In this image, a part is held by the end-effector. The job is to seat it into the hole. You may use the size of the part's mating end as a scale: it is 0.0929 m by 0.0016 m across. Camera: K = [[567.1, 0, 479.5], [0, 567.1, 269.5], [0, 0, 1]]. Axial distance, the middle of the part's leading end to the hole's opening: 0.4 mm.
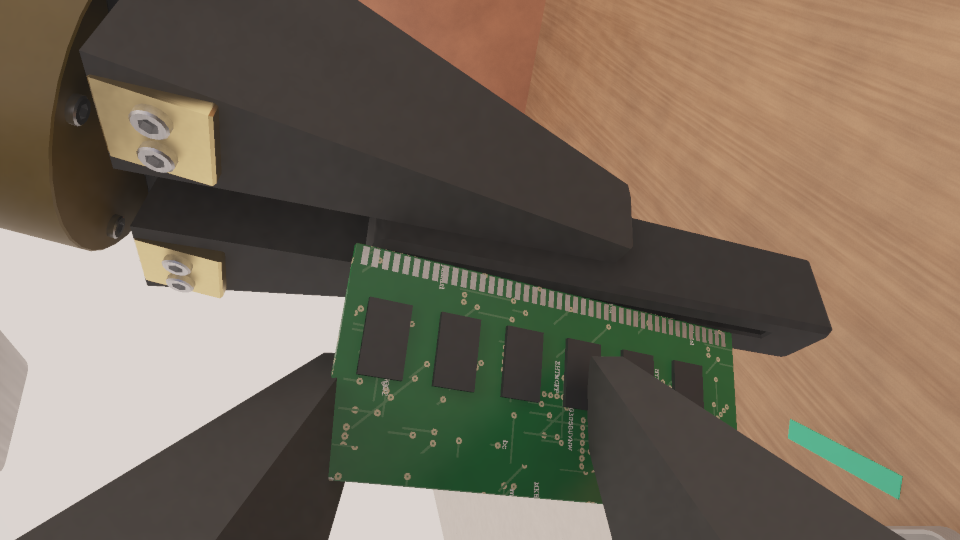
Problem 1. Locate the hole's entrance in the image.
[598, 304]

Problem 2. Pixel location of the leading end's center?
[567, 294]

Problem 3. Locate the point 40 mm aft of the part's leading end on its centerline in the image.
[559, 492]

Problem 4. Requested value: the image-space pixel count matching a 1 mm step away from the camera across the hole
2.0

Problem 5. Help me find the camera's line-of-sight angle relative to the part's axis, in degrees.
72°

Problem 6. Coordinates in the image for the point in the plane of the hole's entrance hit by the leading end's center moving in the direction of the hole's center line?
[567, 292]

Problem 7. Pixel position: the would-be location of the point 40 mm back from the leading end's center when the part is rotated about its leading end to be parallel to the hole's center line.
[583, 490]

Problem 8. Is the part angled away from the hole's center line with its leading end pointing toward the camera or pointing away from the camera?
toward

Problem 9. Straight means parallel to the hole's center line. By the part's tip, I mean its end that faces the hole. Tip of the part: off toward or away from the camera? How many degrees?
Toward, 10°

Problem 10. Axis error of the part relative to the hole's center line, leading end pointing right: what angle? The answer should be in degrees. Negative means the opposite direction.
7

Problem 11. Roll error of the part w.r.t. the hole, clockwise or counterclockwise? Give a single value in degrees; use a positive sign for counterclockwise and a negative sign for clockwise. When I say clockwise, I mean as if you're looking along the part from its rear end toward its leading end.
-5

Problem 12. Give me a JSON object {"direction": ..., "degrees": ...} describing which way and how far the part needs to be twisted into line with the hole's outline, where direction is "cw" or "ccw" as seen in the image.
{"direction": "ccw", "degrees": 5}

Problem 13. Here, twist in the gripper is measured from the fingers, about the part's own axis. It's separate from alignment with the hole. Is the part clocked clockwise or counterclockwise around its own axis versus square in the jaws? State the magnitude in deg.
clockwise, 24°

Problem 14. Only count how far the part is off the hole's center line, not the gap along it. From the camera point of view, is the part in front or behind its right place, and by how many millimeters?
In front, 6.6 mm

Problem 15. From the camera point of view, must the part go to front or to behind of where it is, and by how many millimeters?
To behind, 6.6 mm

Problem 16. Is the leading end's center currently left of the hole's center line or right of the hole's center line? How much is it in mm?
left, 6.5 mm
